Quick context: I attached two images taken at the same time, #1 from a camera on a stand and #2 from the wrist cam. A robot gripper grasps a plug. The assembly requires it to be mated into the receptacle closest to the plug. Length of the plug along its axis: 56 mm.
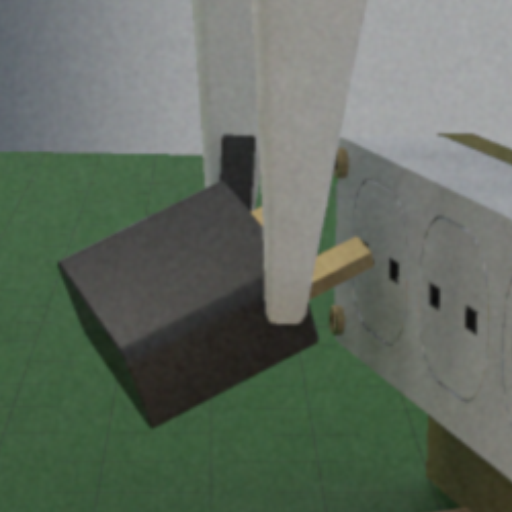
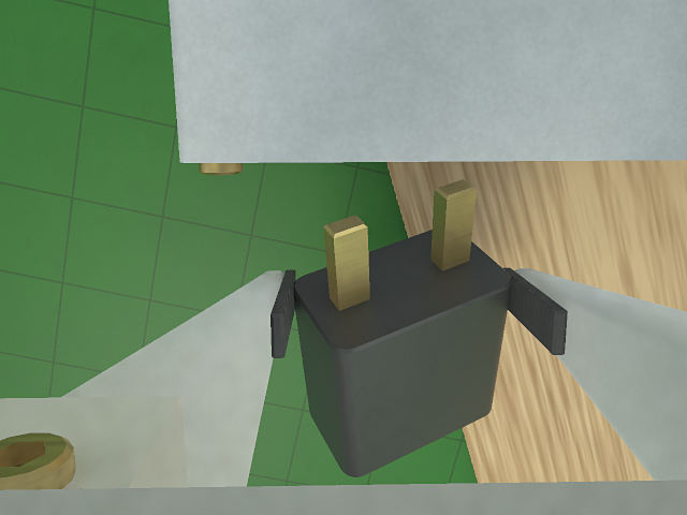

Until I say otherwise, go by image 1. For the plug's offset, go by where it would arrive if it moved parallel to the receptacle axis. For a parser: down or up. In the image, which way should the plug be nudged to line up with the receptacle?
down
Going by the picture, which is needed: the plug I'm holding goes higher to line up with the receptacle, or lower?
lower
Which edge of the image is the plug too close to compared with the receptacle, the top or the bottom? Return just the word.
top
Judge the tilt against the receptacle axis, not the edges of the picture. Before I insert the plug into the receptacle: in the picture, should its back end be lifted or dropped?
Lifted
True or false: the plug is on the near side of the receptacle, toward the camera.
True
